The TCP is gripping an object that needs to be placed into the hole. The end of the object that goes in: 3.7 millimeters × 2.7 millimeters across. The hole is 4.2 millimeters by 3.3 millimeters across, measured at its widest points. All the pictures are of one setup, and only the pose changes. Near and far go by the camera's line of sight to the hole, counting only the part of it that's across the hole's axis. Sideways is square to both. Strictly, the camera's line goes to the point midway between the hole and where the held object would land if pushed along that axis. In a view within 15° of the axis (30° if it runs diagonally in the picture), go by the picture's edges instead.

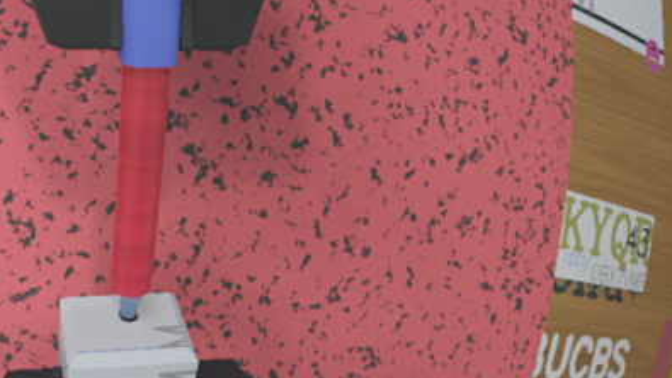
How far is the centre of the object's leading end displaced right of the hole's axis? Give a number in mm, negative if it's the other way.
0
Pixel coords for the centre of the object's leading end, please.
[128, 312]
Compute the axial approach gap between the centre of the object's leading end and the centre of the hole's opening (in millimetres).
0 mm

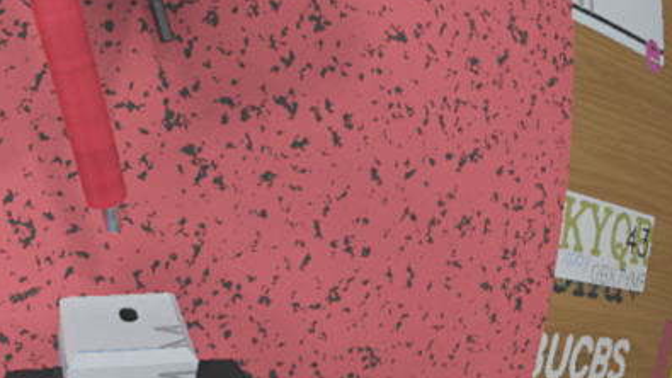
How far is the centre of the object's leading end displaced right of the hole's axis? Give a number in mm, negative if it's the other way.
-3
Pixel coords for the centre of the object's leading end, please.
[114, 226]
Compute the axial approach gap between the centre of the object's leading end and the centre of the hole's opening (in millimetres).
15 mm

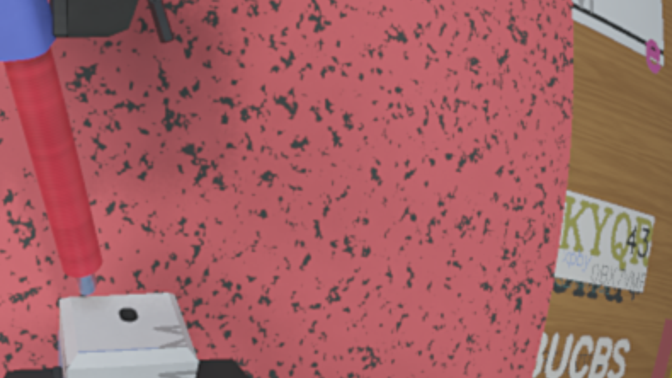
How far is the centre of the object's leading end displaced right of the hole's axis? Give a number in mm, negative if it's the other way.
-7
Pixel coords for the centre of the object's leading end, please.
[88, 287]
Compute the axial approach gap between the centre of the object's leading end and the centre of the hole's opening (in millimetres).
4 mm

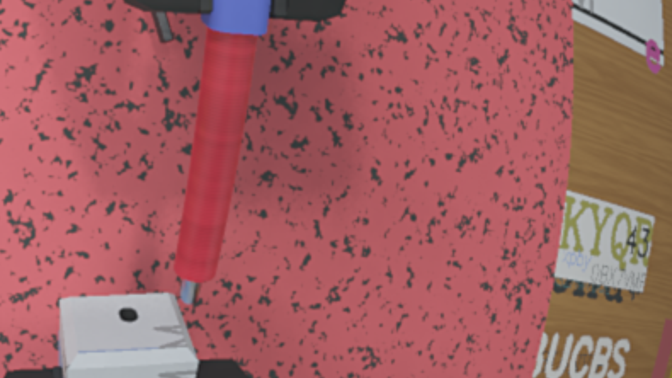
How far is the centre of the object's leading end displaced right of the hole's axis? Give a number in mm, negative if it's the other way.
9
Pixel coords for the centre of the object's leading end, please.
[189, 297]
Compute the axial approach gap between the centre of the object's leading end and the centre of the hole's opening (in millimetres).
7 mm

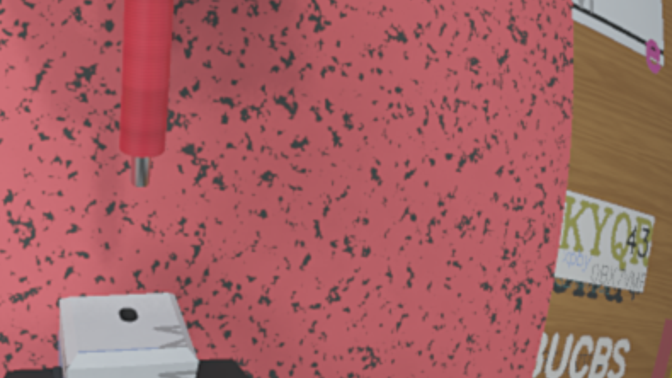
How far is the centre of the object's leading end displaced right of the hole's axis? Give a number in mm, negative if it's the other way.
0
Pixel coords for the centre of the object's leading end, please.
[139, 182]
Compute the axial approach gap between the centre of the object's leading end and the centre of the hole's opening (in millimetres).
24 mm

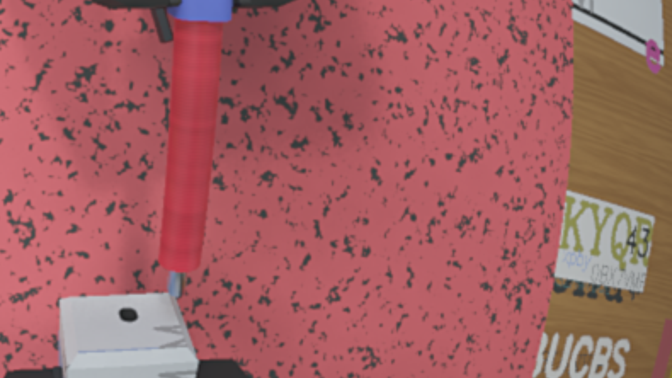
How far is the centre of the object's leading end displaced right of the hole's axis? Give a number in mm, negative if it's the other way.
7
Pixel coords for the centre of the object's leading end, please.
[175, 290]
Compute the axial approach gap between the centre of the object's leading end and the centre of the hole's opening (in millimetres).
7 mm

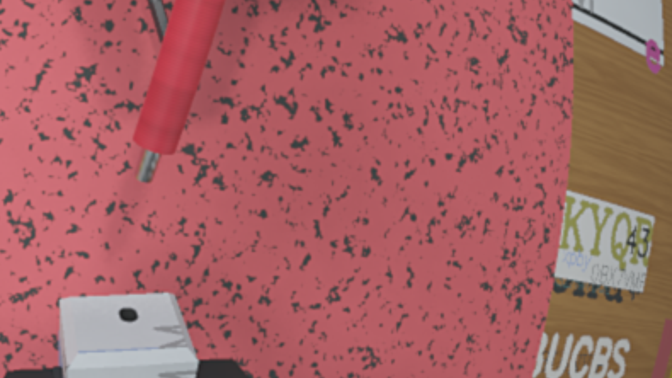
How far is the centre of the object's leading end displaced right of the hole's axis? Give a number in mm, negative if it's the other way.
0
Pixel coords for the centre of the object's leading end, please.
[142, 177]
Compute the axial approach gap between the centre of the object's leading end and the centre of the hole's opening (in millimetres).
25 mm

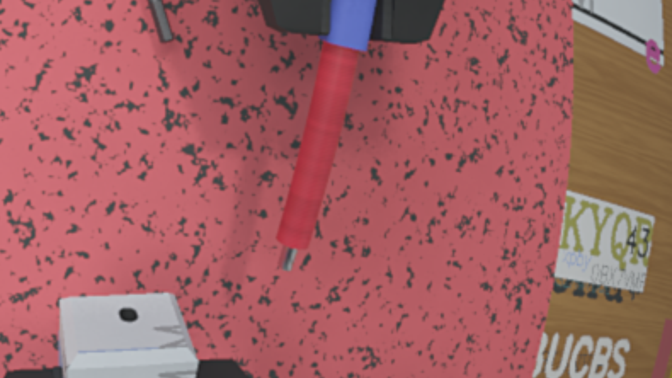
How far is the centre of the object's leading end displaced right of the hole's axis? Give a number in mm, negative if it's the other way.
26
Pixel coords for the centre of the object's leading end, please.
[284, 266]
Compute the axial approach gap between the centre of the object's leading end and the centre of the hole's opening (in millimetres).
0 mm
